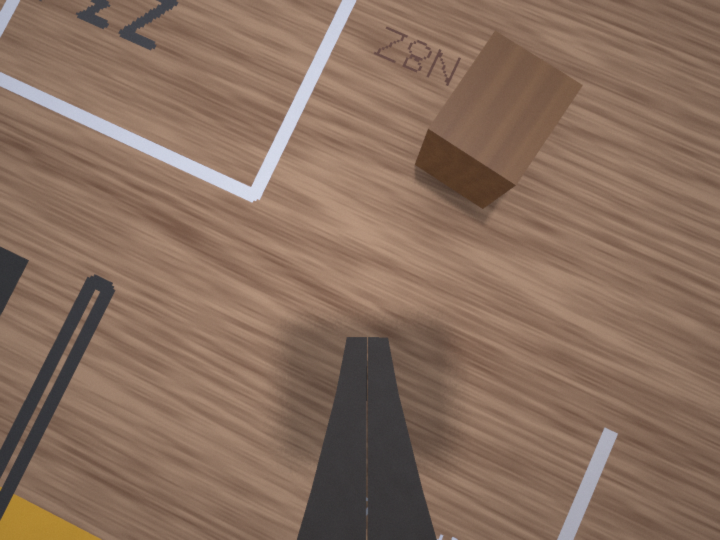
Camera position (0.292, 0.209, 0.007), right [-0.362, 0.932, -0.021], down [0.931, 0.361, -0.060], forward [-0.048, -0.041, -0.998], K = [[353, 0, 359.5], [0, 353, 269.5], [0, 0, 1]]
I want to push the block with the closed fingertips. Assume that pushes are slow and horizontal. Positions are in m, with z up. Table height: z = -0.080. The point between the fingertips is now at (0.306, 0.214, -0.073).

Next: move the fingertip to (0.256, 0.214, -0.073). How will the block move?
It slides, and turns clockwise by about 20° (seen from above).

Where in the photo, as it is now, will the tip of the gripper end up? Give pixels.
(443, 155)

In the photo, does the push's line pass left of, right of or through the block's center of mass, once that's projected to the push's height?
Left of it

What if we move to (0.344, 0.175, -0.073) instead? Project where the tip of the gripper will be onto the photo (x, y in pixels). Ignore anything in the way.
(139, 456)

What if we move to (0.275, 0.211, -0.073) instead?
(401, 225)

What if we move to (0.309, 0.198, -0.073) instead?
(292, 346)

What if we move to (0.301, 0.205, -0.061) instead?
(330, 329)

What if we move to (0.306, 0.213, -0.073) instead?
(361, 357)
